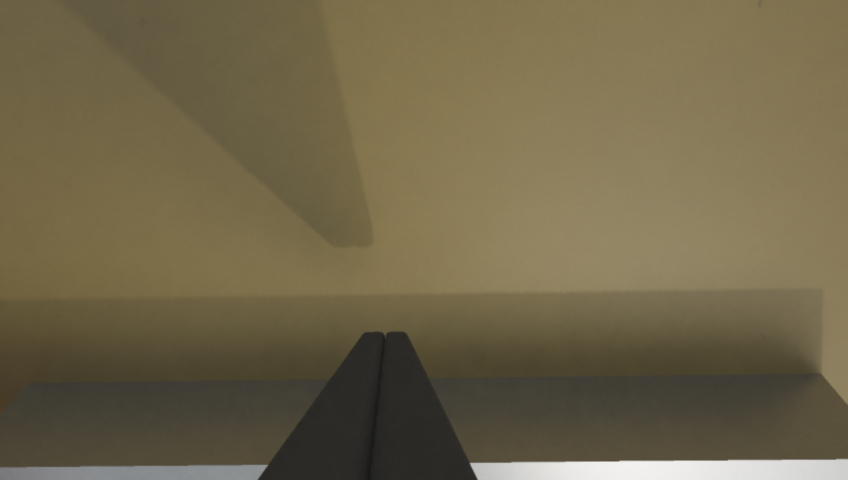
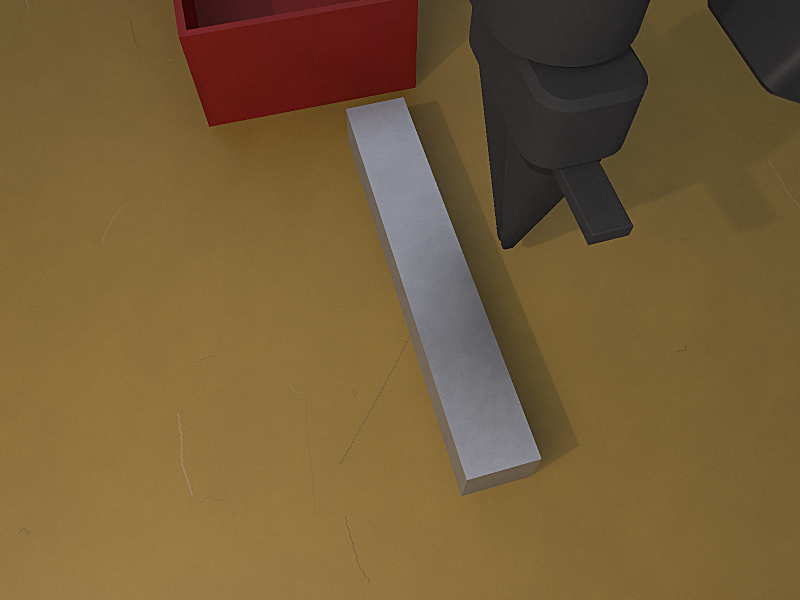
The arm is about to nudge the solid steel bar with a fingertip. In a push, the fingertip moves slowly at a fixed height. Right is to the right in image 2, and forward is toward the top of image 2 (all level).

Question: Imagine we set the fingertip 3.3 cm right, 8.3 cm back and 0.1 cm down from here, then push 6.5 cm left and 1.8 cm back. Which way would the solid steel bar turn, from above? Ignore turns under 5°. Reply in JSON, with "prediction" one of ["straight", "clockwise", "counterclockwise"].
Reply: {"prediction": "clockwise"}
